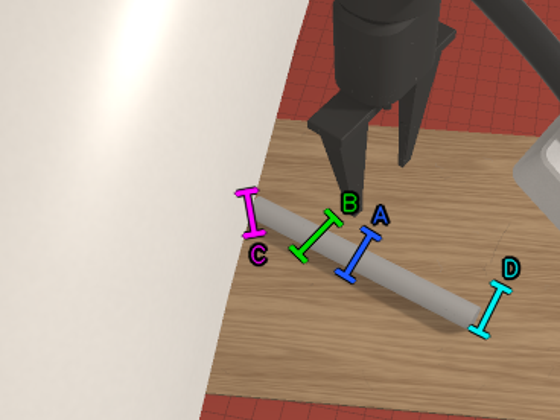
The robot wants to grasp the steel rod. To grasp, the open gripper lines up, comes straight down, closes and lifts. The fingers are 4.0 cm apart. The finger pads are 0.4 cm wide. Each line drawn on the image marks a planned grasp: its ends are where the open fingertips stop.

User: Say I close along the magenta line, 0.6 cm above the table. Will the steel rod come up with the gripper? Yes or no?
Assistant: No
